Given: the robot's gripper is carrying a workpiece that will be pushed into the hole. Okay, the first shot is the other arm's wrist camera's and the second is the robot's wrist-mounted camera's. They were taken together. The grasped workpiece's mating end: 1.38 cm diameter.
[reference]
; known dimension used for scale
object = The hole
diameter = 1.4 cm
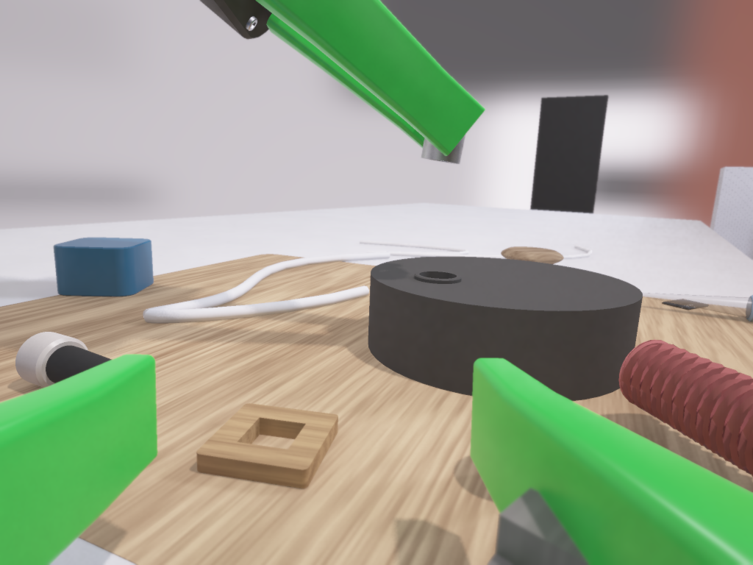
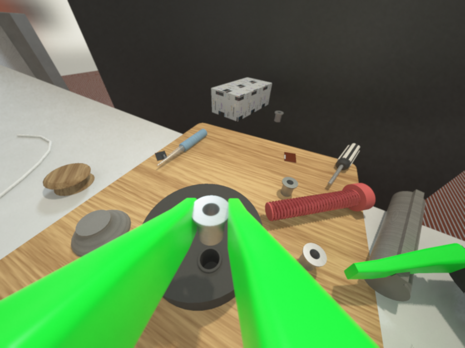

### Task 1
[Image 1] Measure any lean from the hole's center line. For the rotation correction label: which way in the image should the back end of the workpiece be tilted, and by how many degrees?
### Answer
Left, 7°

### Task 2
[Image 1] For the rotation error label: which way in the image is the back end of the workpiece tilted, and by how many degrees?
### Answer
Right, 7°

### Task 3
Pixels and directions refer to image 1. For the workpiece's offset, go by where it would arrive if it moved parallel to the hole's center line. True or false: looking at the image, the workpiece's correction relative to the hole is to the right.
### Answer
True

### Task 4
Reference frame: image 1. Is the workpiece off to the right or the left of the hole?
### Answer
It's off to the left.

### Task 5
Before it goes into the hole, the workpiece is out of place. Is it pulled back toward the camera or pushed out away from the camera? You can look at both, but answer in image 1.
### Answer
Pulled back

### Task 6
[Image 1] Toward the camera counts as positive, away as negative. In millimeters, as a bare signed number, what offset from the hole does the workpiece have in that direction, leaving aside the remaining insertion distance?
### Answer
3.3
